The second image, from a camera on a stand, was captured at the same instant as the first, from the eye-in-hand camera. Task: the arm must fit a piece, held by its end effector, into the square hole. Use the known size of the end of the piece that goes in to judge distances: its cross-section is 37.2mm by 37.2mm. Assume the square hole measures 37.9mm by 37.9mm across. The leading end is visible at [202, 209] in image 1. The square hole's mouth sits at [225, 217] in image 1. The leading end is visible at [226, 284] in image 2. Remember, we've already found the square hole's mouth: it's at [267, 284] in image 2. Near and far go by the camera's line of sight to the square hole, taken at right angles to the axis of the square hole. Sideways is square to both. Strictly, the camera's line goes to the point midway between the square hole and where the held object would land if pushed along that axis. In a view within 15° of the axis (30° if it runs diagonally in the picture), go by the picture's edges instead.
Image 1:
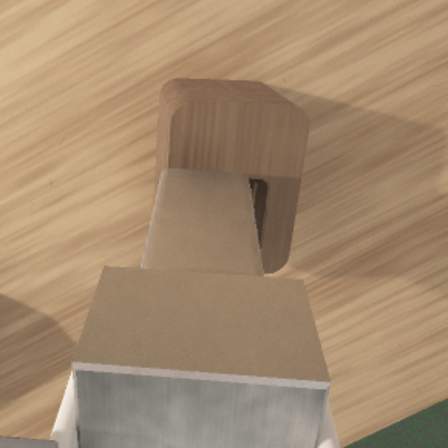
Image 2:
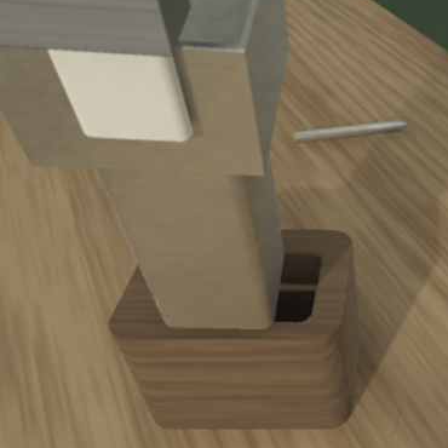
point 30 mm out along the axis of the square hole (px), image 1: [240, 249]
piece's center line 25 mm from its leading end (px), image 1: [201, 240]
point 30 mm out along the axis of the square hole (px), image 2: [254, 223]
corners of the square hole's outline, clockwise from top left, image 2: [230, 252], [322, 252], [309, 320], [206, 320]
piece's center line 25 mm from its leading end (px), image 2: [214, 239]
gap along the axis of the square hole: 0.013 m
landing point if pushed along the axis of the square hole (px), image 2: [234, 309]
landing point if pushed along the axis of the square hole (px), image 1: [198, 197]

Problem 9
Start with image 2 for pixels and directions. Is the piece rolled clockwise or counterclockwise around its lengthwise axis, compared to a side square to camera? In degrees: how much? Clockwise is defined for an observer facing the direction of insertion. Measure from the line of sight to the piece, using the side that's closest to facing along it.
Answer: 21° clockwise

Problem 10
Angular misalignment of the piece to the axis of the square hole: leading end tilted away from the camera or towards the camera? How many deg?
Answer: 11° away

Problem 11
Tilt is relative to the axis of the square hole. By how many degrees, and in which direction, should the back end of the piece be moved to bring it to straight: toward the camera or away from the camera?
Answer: 11°, away from the camera

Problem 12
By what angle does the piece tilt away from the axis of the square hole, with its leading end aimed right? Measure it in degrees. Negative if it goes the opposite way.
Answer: 0

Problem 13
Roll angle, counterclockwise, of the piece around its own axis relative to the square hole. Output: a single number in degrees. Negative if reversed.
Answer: 2

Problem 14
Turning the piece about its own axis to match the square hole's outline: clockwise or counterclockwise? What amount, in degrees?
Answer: 2° clockwise

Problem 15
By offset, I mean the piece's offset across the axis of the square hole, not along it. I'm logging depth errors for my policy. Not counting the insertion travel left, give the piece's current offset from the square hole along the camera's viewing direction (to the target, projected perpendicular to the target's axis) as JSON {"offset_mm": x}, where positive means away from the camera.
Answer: {"offset_mm": -9}

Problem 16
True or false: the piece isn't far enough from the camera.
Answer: True
